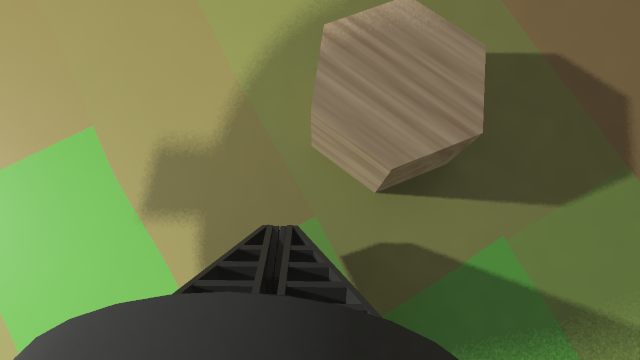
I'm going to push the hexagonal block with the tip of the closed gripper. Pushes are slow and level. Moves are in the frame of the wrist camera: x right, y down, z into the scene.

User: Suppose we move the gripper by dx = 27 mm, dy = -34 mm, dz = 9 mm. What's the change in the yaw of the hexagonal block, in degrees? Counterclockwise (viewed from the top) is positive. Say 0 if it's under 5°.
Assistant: 0

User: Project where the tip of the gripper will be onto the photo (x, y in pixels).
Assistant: [370, 121]

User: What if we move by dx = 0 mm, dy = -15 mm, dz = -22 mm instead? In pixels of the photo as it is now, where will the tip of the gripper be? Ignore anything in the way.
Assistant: [270, 185]

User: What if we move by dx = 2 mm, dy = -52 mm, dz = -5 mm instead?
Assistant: [287, 48]
